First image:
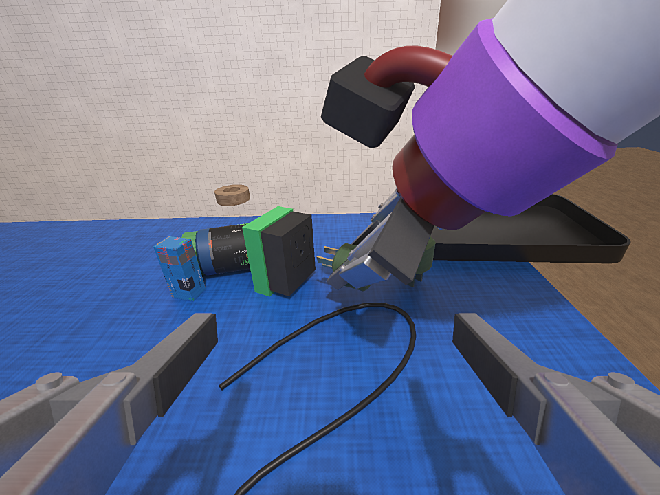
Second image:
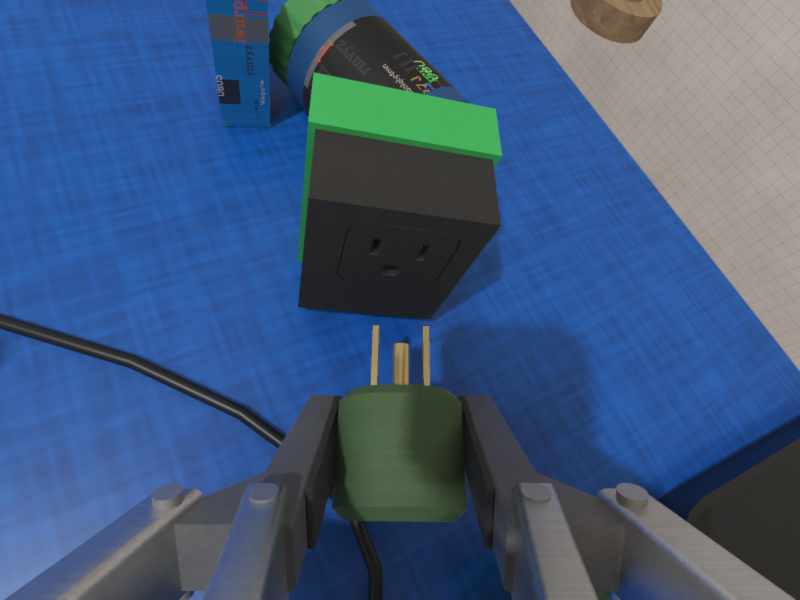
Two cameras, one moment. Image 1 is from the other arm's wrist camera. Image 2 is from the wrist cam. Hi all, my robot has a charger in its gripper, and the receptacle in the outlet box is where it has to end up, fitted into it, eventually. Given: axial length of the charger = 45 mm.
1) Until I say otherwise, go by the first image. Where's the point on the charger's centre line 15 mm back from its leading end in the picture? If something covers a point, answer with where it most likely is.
(337, 262)
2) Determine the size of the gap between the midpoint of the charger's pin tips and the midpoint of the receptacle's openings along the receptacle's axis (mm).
18.1 mm
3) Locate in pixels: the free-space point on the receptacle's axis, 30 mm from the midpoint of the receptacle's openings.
(332, 254)
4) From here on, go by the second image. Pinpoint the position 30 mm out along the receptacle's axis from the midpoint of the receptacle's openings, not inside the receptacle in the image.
(395, 368)
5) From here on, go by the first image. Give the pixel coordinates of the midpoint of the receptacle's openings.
(300, 246)
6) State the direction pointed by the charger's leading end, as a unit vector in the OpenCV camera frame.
[-0.88, -0.21, 0.42]
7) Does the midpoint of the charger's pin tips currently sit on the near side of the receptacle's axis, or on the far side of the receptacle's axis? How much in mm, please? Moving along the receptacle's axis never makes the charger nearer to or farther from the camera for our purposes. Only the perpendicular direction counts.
Far side, 8.2 mm
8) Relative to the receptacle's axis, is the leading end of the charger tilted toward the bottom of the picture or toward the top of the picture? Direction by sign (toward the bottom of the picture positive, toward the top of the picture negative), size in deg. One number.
0
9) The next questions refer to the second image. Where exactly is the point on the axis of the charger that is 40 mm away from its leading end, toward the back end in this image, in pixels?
(399, 497)
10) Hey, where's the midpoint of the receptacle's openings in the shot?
(395, 260)
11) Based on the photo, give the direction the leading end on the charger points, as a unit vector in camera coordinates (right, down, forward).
[0.01, -0.90, 0.44]
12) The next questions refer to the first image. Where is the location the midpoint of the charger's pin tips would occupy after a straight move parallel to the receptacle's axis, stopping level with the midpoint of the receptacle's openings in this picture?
(304, 253)
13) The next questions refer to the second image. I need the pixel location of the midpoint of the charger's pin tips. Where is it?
(400, 336)
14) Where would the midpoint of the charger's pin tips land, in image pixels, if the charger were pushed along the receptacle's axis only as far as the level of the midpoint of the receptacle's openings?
(400, 277)
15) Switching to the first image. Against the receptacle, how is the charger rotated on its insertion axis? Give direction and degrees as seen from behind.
Anticlockwise 14°
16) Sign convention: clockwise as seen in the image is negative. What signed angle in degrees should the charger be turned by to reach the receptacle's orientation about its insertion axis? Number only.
-14
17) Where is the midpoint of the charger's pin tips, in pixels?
(321, 258)
